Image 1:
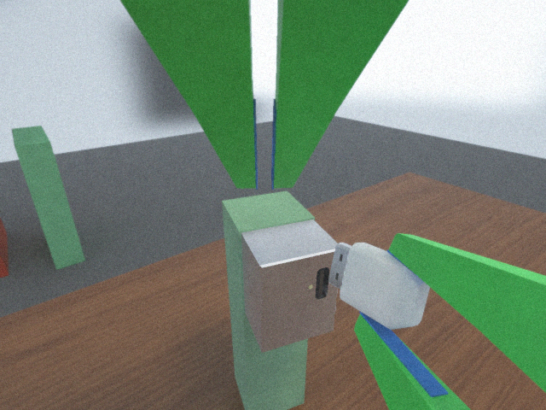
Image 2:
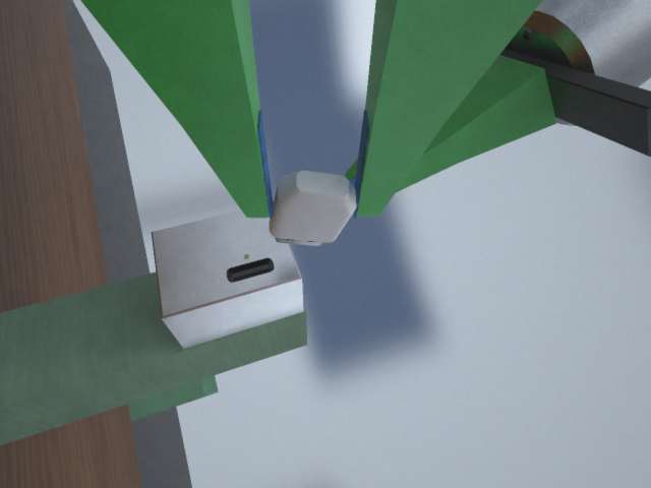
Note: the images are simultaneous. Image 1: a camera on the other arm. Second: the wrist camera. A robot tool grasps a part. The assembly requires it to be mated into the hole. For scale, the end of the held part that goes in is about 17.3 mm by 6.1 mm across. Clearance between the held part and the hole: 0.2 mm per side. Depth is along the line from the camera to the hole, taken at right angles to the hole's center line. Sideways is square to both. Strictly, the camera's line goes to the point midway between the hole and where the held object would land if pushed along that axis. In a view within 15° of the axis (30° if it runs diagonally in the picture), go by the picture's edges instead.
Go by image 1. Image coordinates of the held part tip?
(336, 263)
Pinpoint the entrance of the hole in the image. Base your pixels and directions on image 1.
(322, 283)
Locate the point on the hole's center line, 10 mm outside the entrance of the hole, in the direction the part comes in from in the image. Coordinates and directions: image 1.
(333, 297)
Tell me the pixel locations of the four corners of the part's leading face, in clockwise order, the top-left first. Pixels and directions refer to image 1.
(336, 242), (346, 242), (337, 282), (327, 283)
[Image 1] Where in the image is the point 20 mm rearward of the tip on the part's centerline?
(376, 282)
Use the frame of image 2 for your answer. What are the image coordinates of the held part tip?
(298, 236)
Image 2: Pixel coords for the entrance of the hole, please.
(250, 269)
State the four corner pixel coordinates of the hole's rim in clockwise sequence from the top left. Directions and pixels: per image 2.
(225, 269), (271, 256), (275, 270), (228, 283)
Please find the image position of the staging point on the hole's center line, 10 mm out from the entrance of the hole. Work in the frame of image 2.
(246, 255)
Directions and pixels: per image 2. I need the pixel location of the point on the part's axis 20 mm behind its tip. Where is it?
(310, 211)
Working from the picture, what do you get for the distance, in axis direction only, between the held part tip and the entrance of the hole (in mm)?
11.5
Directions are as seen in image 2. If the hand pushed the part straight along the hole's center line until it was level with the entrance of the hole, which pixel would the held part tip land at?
(299, 254)
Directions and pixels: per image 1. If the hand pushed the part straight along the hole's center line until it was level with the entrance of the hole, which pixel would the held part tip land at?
(323, 248)
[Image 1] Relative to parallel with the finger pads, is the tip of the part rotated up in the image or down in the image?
down
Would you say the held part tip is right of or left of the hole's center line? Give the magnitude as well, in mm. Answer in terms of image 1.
10.6 mm right
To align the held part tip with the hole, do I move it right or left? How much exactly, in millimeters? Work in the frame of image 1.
10.6 mm left
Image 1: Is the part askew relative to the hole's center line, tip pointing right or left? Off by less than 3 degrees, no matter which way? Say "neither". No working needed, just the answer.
left
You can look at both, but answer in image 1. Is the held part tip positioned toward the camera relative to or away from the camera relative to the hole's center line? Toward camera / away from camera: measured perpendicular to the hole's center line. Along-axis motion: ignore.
toward
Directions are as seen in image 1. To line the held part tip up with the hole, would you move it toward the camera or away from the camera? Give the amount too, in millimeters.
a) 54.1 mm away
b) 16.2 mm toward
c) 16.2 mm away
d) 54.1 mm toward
c
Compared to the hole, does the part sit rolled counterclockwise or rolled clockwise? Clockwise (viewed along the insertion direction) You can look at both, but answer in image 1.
clockwise
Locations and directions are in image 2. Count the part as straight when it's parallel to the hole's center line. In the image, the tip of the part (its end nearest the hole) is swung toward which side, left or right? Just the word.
left
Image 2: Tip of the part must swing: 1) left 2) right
2
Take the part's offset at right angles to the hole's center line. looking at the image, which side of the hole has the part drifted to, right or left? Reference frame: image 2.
right
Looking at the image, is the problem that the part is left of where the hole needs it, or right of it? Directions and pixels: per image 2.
It's right of it.
